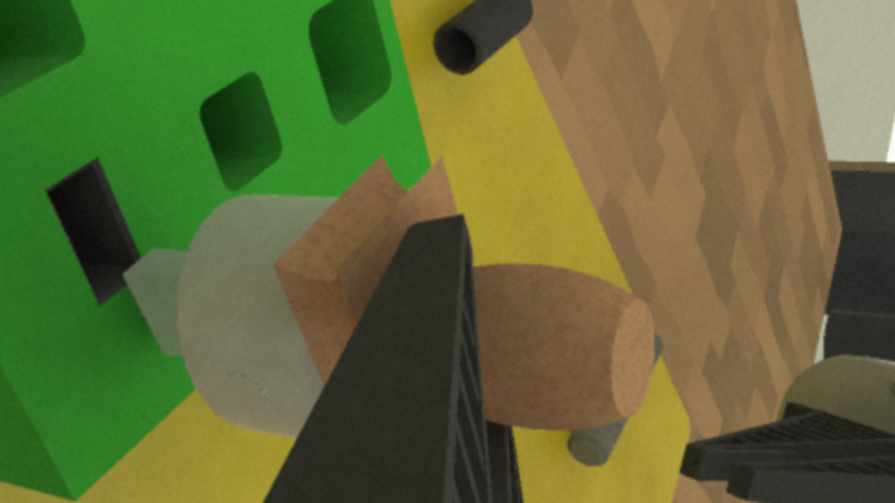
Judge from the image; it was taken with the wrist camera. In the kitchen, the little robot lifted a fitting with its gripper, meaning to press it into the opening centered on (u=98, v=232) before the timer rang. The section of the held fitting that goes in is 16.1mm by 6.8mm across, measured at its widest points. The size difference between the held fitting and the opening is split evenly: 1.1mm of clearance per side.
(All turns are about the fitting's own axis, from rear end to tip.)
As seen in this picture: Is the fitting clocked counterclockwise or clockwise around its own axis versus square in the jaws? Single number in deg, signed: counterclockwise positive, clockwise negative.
3.7

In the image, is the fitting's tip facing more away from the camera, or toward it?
away
